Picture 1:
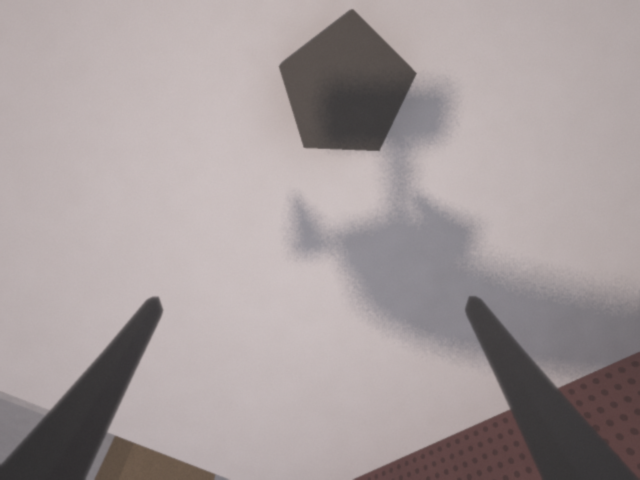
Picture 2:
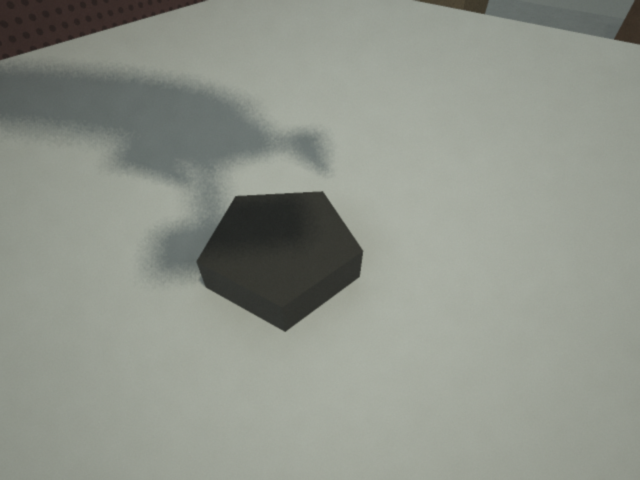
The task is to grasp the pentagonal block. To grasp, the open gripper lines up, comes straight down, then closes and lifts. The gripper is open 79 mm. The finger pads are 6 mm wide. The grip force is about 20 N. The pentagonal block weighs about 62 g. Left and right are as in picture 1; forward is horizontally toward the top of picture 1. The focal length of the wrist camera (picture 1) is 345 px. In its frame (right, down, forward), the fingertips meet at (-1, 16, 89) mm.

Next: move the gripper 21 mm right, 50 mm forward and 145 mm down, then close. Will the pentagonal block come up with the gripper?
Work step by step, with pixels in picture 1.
Open fingertips: (280, 41) and (428, 43)
Their height above the table: 12 mm
Way in: clear.
The fingers overlap it by 7 mm from their tips.
They meet a corner or a slope.
That's too steep for friction to hold.
Answer: No.

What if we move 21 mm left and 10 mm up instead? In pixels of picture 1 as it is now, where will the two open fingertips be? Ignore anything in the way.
(55, 334) and (394, 333)

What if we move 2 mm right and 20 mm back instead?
(187, 354) and (459, 353)
